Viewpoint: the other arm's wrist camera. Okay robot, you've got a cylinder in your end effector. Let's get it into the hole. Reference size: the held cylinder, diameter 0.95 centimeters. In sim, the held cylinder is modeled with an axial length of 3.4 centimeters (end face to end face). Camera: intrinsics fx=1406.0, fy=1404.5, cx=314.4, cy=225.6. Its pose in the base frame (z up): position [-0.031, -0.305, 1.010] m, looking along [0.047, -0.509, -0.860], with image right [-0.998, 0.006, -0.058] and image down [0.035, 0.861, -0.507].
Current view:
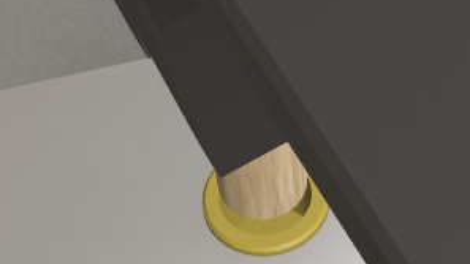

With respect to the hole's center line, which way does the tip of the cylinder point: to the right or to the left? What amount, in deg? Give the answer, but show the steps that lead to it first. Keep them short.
Tip at (262, 180)
10 mm back along its center line: (256, 129)
If it were straight, that would be at (253, 126)
The difference has a component of 2.2 px to the right
At about 10.05 px/mm, that's 2.2 / 10.05 = 0.2 mm
Its top leans asin(0.2 / 10) = 1° that way, so its tip points to the left
Final answer: 1° left

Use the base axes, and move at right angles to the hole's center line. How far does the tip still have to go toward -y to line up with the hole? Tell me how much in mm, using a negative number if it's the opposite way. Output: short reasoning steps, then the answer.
Move to the right ≈ 0.0 mm, along [-0.99, -0.15, 0.00]
Move away from the viewer ≈ 0.0 mm, along [0.15, -0.99, 0.00]
y: 0.0 × -0.15 + 0.0 × -0.99 = 0.0 mm
Final answer: 0.0

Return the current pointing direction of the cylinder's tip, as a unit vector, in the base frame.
[0.03, -0.04, -1.00]

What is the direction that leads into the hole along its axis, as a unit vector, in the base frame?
[0.00, 0.00, -1.00]

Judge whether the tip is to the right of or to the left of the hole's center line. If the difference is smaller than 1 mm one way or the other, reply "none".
none

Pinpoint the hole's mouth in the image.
(265, 195)

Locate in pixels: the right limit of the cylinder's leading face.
(306, 173)

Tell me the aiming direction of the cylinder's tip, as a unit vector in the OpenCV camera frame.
[0.03, 0.47, 0.88]

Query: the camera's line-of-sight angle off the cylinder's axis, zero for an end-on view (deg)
30

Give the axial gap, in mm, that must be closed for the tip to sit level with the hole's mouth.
3.1 mm

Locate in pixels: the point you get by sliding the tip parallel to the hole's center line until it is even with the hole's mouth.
(264, 195)

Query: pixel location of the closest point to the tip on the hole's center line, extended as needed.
(262, 179)
